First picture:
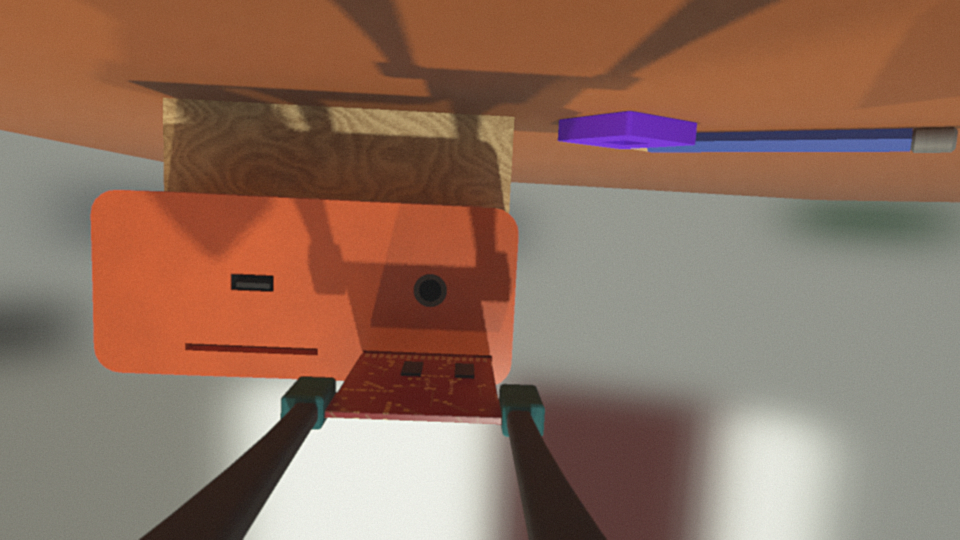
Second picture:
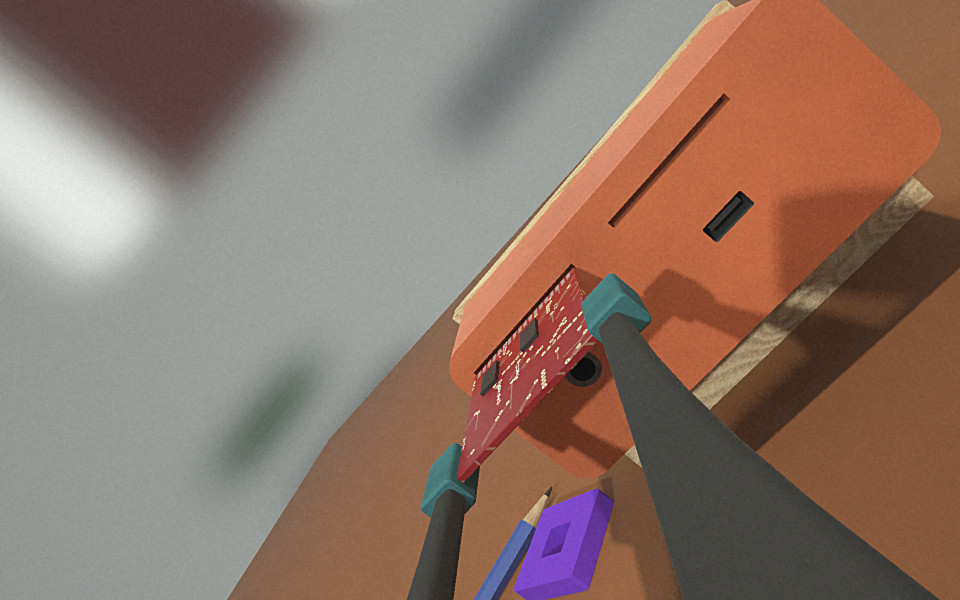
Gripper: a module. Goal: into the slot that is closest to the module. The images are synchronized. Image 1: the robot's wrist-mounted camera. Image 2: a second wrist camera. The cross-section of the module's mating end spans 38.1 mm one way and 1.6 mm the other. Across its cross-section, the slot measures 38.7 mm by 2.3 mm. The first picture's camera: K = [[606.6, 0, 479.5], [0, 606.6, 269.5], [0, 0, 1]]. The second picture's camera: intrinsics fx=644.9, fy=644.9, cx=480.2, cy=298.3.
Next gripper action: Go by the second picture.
It's lined up and straight, so guide it straight in.
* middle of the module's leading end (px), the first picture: (426, 358)
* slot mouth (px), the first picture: (427, 356)
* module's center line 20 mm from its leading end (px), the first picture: (422, 378)
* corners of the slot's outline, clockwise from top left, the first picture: (362, 350), (492, 355), (492, 362), (362, 357)
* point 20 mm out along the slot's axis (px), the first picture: (423, 375)
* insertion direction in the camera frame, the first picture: [-0.03, -0.12, 0.99]
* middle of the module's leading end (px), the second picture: (525, 325)
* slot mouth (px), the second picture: (524, 322)
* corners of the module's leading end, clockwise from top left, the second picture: (572, 267), (577, 271), (479, 380), (475, 376)
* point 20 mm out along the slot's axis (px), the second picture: (524, 351)
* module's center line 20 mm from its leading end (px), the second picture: (525, 354)
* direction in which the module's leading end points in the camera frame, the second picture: [0.06, -0.28, 0.96]
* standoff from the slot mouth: 2.7 mm
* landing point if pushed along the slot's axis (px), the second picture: (524, 322)
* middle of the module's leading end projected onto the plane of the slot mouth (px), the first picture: (427, 356)
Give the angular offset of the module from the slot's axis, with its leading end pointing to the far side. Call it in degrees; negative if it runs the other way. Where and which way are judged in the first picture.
0
